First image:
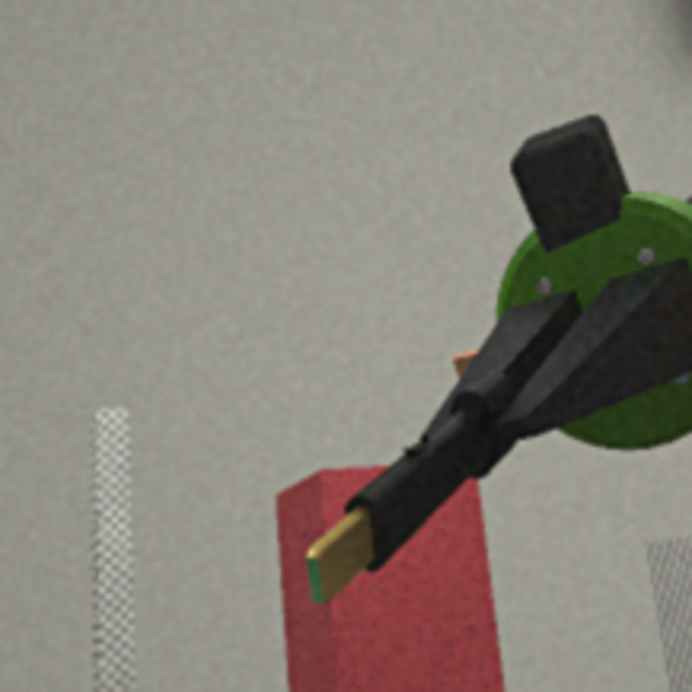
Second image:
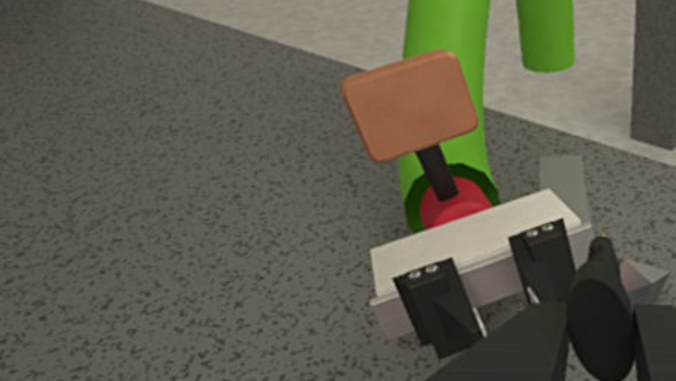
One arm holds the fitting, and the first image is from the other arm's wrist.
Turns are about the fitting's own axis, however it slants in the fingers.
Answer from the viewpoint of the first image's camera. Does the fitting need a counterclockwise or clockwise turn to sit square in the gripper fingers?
Counterclockwise
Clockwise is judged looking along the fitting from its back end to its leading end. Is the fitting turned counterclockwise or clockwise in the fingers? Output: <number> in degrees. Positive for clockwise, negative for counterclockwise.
-16.9
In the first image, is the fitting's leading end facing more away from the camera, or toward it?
Toward
